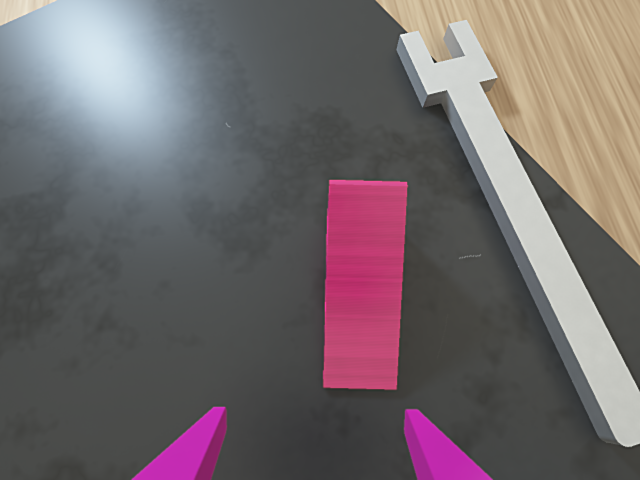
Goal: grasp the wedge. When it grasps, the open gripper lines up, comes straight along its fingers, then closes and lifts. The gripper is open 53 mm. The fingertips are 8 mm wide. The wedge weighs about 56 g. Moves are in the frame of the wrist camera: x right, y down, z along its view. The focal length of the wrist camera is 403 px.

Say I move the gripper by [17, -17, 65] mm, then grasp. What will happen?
It's held firmly, and lifts cleanly.

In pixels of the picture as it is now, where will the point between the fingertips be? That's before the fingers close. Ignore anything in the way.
[353, 317]
